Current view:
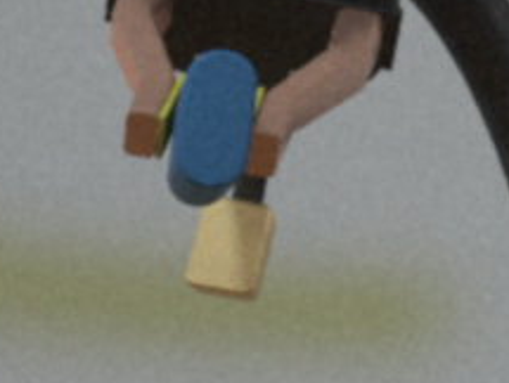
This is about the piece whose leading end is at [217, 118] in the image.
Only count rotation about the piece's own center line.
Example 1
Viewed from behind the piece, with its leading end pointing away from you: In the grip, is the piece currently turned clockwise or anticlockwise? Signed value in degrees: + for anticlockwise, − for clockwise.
-4.3

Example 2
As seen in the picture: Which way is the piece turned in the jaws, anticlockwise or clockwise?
anticlockwise
